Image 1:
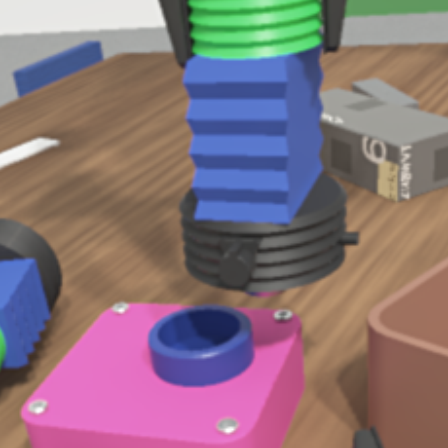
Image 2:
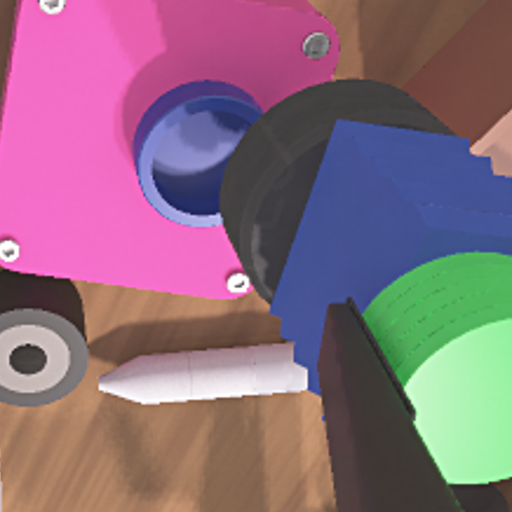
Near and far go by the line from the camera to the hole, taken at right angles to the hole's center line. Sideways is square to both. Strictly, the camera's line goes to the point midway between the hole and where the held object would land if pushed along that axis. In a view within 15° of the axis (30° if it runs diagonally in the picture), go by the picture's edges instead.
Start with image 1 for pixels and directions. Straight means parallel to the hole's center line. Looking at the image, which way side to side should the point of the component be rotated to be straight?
Right
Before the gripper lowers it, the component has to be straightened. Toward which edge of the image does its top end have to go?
Left
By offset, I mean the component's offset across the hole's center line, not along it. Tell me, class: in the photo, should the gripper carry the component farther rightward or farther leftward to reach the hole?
It should carry it farther leftward.
